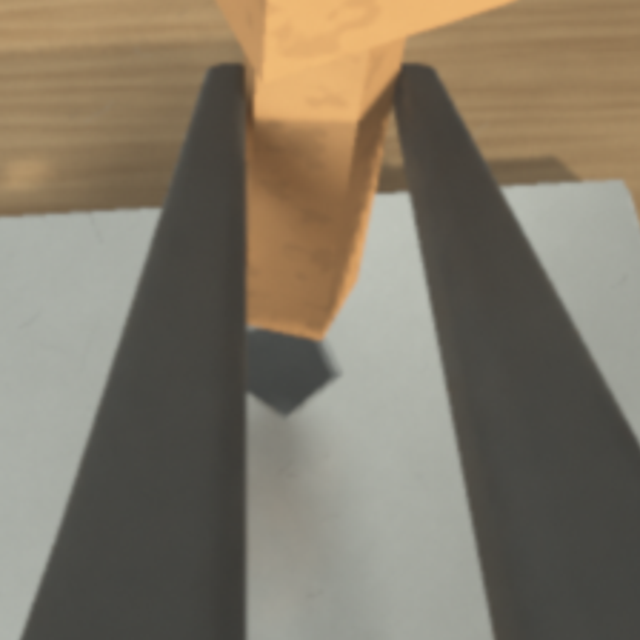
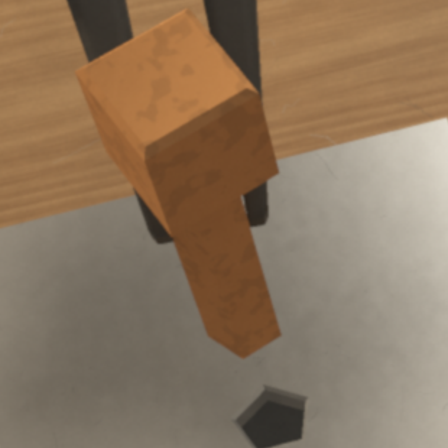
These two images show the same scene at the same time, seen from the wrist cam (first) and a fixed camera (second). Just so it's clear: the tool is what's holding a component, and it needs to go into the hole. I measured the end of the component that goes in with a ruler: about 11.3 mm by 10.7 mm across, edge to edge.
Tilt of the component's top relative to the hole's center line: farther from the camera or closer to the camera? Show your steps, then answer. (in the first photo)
If it were straight, the component would be seen about 23° from end-on
It's seen about 28° from end-on
Its top leans 28 - 23 = 5° farther from the camera, so its tip points closer to the camera
Answer: Farther
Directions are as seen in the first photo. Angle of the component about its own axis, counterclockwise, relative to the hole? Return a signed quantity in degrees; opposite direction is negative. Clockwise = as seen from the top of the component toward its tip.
19
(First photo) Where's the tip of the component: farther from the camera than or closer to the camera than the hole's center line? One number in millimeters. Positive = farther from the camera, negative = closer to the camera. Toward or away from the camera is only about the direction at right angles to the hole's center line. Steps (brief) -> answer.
The first photo: tip at x=293, y=285, hole at x=281, y=358
The second photo: tip at x=245, y=325, hole at x=272, y=418
Let g be the gap along the axis, d the offset away from the first photo's camera, and s the offset to the right in the first photo
s ≈ 0.4 mm
In the first photo it looks 6.6 mm out along the axis: 0.34 g + 0.94 d = 6.6
In the second photo it looks 14.8 mm out along the axis: 0.55 g - 0.82 d + 0.17 s = 14.8
Solving: g = 24.2 mm, d = -1.7 mm
Answer: -1.7
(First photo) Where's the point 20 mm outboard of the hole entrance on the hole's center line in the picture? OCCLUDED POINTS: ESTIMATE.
x=289, y=286
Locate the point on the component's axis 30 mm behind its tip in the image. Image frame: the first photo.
x=316, y=80
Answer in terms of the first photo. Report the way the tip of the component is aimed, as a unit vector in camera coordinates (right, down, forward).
[-0.02, 0.64, 0.76]
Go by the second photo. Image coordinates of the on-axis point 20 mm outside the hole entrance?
x=252, y=349
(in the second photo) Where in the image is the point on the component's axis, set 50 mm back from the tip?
x=182, y=132
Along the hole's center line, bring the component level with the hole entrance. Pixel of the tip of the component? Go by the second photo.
x=269, y=410
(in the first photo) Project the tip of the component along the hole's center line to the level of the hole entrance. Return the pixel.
x=283, y=373
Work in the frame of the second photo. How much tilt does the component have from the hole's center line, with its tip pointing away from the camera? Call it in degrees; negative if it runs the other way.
5
